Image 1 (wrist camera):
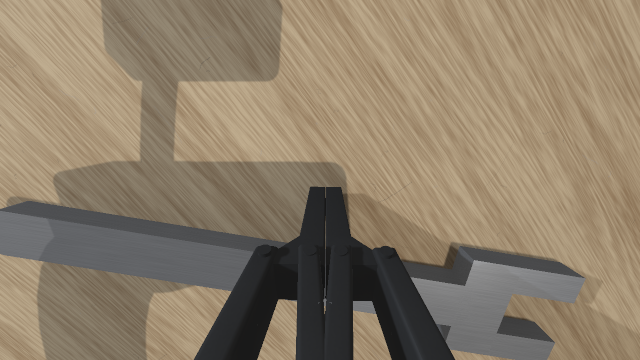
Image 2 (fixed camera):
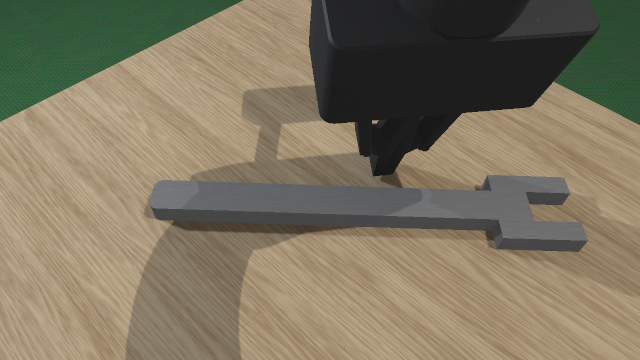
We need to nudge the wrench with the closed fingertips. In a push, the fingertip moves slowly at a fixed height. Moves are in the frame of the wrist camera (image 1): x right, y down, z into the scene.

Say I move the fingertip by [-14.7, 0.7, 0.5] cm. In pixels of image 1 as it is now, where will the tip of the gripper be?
[43, 215]

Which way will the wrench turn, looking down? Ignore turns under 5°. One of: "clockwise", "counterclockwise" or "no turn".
no turn

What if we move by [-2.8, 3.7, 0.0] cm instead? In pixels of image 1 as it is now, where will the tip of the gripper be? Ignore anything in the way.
[270, 275]

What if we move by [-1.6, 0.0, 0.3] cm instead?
[294, 201]

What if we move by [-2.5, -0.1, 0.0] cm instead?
[275, 200]
